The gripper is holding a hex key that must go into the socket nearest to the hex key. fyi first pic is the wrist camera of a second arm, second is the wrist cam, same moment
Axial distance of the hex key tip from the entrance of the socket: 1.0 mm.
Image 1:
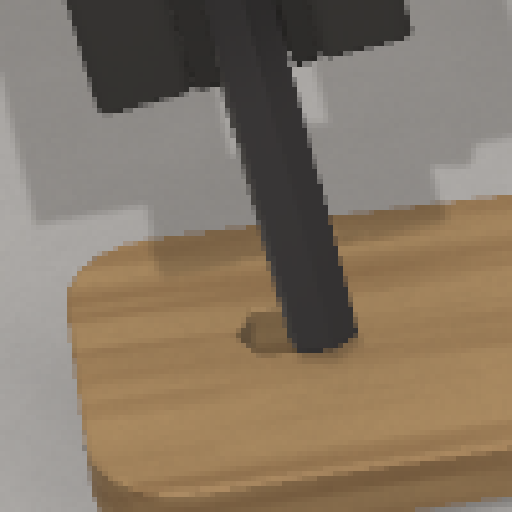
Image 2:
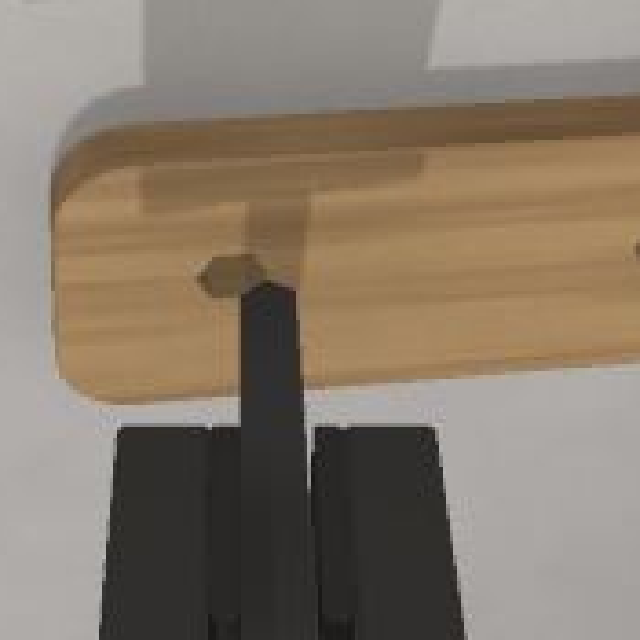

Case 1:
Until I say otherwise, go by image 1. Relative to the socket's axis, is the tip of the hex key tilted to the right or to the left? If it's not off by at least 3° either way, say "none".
right
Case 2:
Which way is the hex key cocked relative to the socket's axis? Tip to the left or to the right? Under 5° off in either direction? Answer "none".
right
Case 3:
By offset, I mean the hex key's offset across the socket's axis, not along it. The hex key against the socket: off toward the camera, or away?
toward the camera
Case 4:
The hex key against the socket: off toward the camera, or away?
toward the camera
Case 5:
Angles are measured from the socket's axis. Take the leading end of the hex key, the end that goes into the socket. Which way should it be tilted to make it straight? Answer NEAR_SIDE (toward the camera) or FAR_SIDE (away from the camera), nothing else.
FAR_SIDE
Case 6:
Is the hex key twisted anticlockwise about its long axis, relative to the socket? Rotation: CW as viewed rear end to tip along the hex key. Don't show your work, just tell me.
no
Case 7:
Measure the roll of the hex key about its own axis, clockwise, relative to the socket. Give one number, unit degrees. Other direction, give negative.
+21
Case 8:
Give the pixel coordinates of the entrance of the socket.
[276, 330]
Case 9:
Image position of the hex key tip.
[324, 340]
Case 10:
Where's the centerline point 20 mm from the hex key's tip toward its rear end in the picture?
[269, 129]
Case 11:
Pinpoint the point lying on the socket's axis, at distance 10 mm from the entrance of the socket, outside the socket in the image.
[269, 241]
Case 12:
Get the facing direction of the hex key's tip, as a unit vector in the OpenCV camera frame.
[0.16, 0.88, 0.44]
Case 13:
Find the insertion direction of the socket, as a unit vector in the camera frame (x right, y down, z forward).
[-0.06, 0.76, 0.65]
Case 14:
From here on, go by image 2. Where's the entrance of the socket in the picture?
[232, 277]
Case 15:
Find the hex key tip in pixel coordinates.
[269, 304]
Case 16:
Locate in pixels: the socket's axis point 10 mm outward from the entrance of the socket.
[246, 359]
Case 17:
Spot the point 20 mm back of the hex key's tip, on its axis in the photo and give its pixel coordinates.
[273, 432]
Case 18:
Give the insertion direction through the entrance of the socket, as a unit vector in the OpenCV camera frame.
[-0.14, -0.60, 0.79]
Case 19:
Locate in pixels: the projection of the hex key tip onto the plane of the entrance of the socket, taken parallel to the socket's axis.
[267, 297]
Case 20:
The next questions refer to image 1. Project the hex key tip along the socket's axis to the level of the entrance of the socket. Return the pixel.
[325, 348]
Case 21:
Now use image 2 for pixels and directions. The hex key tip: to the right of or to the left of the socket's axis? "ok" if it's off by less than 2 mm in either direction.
right
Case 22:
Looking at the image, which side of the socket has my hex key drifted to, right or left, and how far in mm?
Right, 3.1 mm
